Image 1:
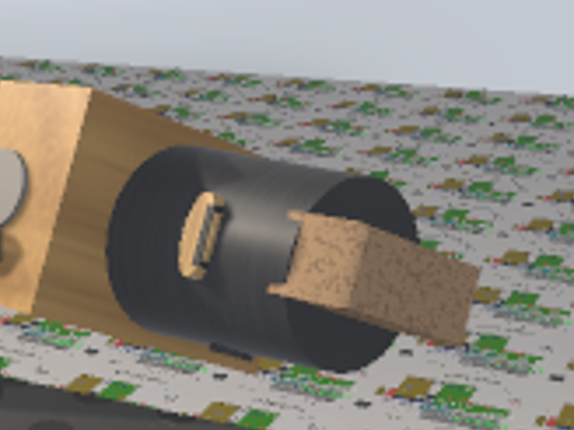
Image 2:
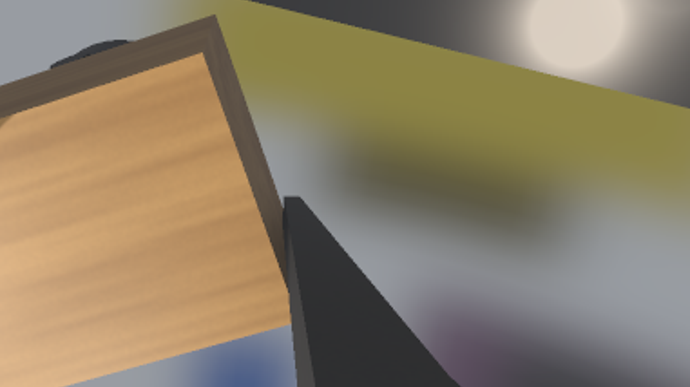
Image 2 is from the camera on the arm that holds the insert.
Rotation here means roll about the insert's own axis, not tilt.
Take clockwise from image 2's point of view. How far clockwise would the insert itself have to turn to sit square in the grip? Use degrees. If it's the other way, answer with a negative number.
19
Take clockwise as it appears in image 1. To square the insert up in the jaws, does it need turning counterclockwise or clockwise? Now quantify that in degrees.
19° counterclockwise
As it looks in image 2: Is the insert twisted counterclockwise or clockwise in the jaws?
Counterclockwise
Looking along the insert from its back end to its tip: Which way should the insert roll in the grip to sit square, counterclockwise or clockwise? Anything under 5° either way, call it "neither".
Clockwise
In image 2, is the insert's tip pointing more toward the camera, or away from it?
Away
